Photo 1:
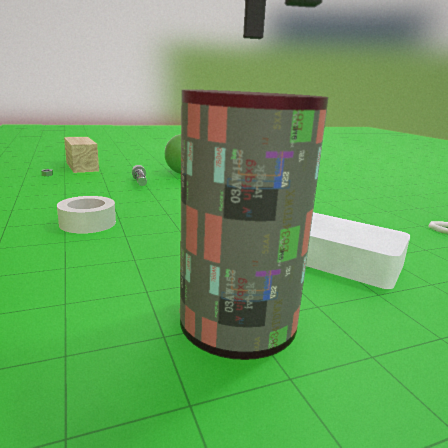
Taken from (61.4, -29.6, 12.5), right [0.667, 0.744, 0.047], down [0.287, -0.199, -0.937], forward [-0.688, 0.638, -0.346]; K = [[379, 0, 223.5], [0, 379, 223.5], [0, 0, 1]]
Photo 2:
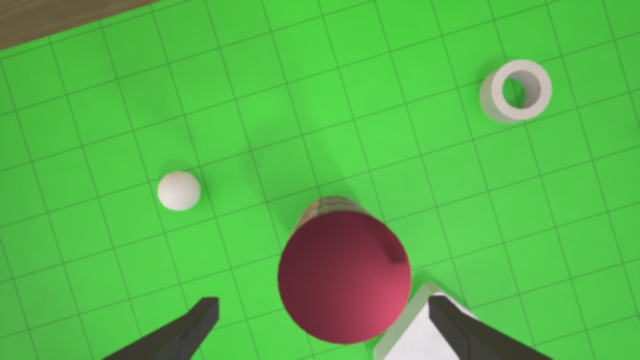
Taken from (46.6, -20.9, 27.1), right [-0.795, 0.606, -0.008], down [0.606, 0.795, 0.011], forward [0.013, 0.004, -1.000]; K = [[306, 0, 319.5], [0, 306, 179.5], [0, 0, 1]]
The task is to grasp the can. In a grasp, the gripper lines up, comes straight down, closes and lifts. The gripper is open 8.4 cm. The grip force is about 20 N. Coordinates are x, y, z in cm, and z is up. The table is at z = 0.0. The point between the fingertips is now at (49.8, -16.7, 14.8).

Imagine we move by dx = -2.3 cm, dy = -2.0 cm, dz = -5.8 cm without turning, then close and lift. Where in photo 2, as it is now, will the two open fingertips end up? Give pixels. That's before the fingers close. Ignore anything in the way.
(263, 216) and (405, 215)

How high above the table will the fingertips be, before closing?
9.1 cm

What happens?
It slips out as the fingers close.

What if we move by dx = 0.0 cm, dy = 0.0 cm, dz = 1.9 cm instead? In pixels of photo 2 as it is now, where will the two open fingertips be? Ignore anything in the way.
(201, 331) and (446, 330)
